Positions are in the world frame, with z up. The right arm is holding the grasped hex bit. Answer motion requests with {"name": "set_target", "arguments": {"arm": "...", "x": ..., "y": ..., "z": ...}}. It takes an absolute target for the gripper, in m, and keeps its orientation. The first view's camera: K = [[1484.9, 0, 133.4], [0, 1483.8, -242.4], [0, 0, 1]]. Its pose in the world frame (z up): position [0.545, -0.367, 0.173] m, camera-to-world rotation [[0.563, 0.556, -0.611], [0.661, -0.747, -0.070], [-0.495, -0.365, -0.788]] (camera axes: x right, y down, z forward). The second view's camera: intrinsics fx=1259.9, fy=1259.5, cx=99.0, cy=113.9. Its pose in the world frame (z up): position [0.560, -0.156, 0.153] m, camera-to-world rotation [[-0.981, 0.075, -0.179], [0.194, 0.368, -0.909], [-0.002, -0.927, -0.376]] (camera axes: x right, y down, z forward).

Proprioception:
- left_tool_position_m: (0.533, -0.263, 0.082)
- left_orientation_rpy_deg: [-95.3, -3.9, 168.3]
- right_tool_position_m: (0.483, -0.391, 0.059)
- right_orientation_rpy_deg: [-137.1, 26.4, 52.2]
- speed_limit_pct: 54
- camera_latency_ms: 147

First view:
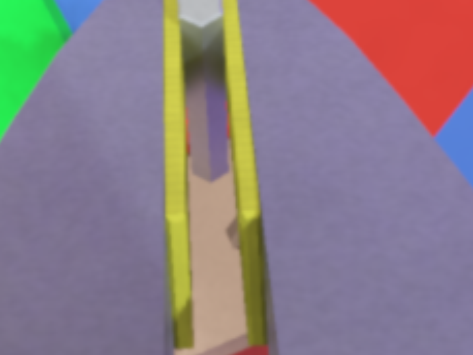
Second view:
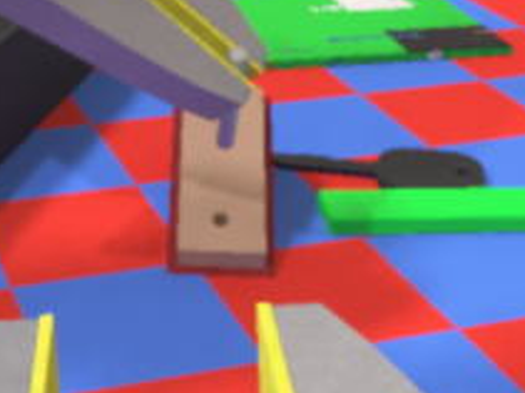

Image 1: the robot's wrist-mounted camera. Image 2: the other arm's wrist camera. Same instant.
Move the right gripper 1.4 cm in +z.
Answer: {"name": "set_target", "arguments": {"arm": "right", "x": 0.483, "y": -0.391, "z": 0.073}}
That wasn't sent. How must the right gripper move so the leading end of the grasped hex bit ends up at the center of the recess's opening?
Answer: {"name": "set_target", "arguments": {"arm": "right", "x": 0.481, "y": -0.399, "z": 0.036}}
